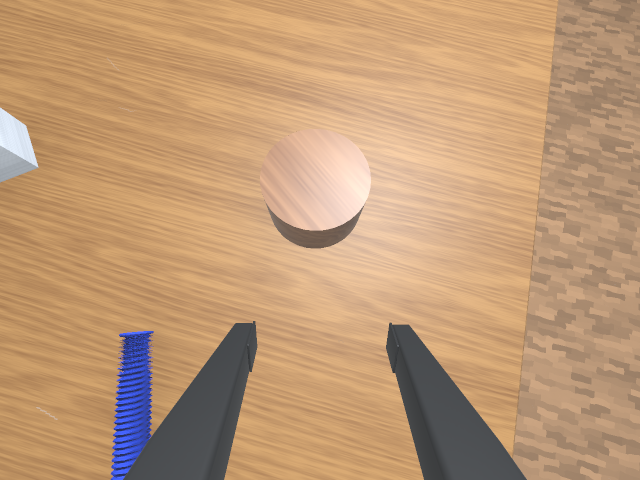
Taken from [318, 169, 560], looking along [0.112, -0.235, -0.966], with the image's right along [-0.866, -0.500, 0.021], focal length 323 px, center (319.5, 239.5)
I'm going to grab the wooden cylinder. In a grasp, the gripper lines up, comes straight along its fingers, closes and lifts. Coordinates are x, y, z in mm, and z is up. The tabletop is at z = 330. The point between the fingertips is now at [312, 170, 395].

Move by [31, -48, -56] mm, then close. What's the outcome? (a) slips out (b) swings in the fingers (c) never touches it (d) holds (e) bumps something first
a

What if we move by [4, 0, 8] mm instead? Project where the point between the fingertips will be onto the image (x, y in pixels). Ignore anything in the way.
[315, 330]

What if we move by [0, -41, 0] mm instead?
[361, 262]

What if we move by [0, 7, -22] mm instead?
[316, 344]

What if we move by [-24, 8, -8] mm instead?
[355, 373]
